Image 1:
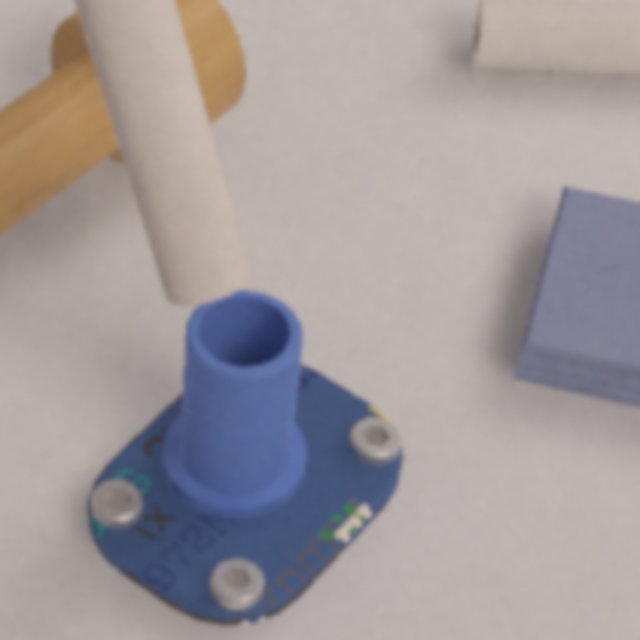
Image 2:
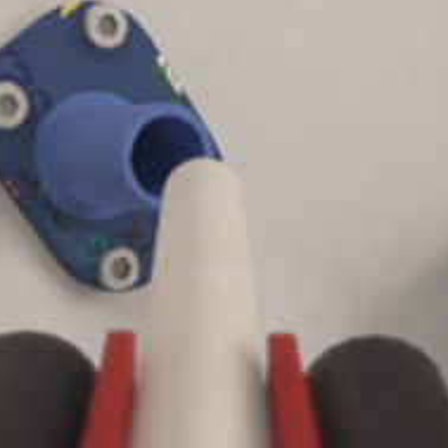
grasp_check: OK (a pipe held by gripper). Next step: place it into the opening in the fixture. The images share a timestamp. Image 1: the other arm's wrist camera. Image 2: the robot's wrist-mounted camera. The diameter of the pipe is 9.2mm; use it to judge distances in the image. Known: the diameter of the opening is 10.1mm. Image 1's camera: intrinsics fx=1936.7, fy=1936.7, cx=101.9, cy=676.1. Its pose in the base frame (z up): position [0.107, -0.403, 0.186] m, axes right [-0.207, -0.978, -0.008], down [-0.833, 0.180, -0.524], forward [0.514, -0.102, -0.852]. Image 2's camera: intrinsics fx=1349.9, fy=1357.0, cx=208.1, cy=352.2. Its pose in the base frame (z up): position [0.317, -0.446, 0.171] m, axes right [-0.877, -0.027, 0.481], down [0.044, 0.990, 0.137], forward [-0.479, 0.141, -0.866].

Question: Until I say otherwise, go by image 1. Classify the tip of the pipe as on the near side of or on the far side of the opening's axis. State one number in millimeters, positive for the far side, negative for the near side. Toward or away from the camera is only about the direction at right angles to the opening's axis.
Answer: -2
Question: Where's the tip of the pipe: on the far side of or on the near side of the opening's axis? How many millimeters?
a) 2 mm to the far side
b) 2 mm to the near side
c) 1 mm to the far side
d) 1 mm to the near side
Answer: b
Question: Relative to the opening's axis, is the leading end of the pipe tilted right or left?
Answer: Right
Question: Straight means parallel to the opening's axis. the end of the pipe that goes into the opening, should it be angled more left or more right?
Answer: left
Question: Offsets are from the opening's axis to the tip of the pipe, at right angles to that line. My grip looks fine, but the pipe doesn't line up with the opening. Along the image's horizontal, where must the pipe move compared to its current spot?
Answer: To the right of it.
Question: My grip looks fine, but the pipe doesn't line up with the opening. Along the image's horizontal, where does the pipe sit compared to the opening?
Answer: To the left of it.
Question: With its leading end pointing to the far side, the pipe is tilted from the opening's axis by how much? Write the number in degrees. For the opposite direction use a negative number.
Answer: -24
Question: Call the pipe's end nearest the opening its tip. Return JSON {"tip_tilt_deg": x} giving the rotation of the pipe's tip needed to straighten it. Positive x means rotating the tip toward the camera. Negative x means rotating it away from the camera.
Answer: {"tip_tilt_deg": -24}
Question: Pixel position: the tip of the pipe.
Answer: [208, 285]
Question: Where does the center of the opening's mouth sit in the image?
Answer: [244, 331]
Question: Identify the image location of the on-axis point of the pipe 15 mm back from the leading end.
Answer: [168, 149]
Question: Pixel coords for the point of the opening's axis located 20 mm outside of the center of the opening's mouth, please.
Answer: [255, 196]
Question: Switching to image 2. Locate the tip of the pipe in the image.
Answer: [203, 198]
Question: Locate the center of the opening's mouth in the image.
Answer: [168, 158]
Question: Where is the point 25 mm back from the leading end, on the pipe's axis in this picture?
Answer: [202, 256]
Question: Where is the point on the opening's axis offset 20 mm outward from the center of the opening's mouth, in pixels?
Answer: [253, 160]
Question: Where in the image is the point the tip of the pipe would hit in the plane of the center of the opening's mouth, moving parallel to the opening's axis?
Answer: [169, 195]
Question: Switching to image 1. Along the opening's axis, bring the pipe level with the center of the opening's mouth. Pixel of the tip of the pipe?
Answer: [204, 339]
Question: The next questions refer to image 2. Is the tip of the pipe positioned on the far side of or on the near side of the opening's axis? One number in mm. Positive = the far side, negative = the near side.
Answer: 0
